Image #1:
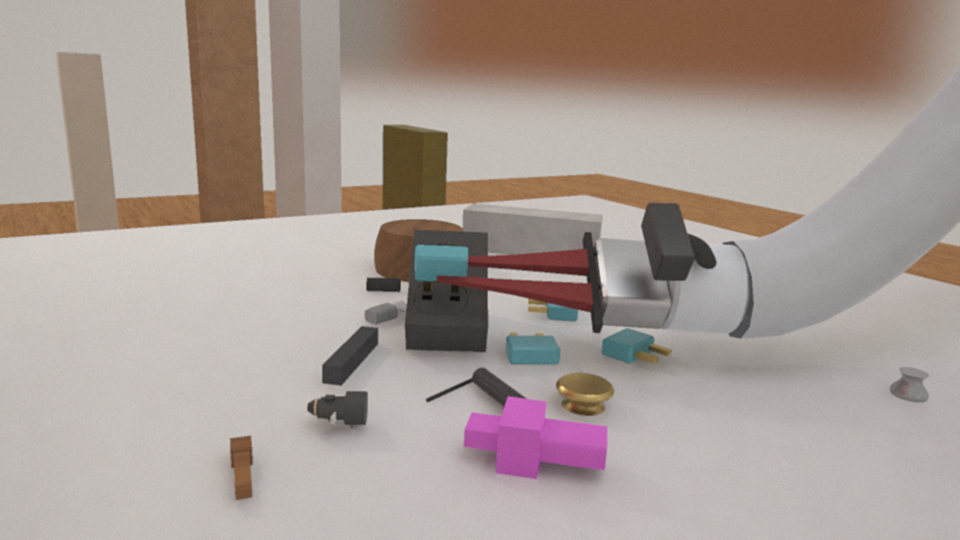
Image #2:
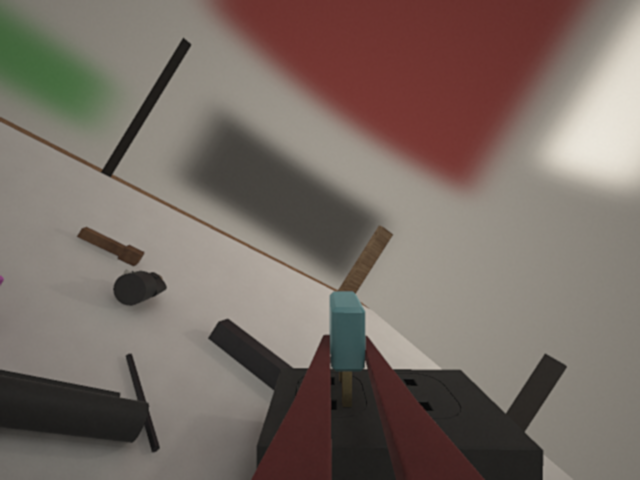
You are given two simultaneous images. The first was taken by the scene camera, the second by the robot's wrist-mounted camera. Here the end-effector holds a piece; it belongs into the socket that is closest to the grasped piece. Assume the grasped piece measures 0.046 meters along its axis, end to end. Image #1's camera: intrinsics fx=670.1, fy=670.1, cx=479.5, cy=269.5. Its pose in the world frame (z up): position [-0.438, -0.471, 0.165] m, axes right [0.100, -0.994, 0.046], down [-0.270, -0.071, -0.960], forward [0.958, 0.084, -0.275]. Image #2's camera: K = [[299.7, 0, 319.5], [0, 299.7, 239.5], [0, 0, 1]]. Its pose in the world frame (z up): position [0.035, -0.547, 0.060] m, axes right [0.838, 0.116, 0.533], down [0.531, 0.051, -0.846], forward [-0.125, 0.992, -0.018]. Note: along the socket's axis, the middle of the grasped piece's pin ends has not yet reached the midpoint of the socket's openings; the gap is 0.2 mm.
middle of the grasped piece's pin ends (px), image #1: (441, 290)
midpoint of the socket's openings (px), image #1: (440, 297)
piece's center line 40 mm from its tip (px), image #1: (441, 256)
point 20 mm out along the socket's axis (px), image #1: (441, 281)
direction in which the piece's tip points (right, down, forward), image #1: [-0.05, 0.67, 0.74]
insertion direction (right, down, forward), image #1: [-0.05, 0.67, 0.74]
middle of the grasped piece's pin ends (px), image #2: (344, 391)
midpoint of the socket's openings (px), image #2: (330, 391)
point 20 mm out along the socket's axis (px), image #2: (330, 351)
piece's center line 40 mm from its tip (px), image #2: (345, 309)
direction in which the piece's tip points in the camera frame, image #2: [0.00, 1.00, 0.01]
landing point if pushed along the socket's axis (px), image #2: (344, 391)
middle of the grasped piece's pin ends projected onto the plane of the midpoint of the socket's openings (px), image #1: (441, 290)
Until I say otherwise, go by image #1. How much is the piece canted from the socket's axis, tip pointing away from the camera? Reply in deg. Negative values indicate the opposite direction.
0
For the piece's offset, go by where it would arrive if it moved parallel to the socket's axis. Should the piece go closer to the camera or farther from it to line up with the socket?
Closer
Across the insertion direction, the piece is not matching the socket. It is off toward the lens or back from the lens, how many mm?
Back from the lens, 7 mm.
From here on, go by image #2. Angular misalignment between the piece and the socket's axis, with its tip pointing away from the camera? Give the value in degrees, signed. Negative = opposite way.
0
